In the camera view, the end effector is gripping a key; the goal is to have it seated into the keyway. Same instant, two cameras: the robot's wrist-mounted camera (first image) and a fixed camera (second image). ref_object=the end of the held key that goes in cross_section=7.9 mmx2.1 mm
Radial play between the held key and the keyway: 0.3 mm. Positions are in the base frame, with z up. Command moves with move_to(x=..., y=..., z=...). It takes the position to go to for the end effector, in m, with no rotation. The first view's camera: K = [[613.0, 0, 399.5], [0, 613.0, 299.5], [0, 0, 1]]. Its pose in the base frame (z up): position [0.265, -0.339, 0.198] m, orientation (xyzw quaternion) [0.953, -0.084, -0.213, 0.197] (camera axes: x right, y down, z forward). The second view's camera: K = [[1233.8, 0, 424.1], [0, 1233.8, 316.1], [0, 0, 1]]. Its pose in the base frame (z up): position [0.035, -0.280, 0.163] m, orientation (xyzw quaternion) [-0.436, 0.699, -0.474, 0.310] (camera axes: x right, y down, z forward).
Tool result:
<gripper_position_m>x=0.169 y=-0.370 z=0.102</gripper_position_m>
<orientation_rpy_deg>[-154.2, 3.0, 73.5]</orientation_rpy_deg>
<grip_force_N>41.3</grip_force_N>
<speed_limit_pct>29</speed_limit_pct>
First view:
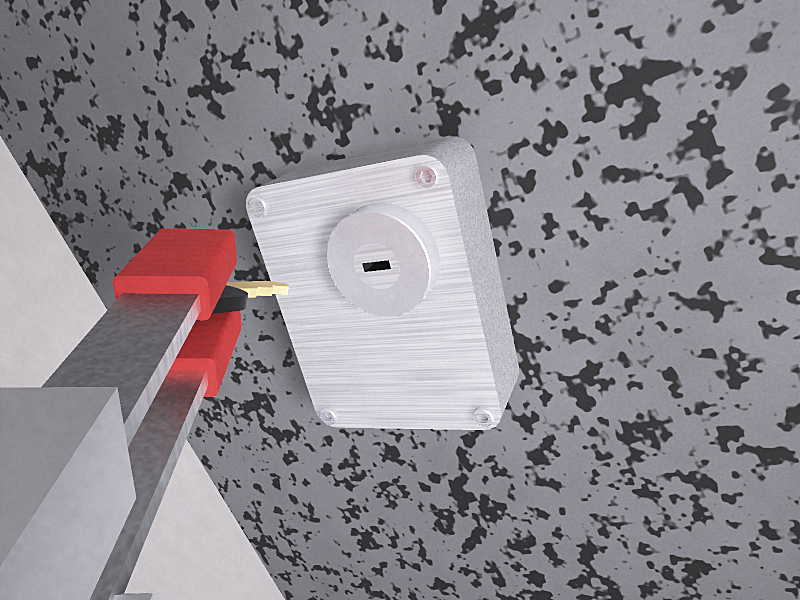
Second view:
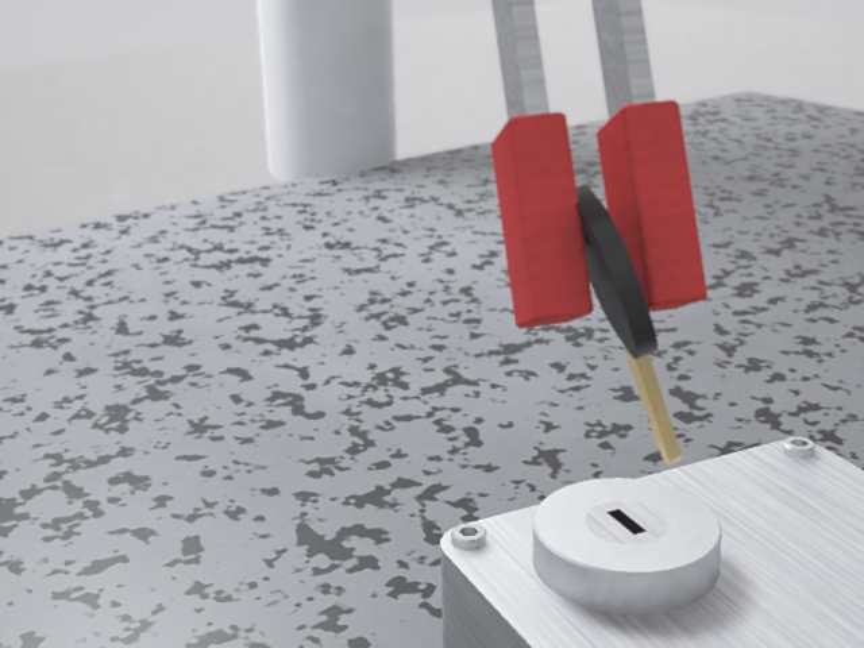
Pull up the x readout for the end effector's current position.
0.169

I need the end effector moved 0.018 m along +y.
move_to(x=0.169, y=-0.352, z=0.102)

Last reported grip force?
41.3 N
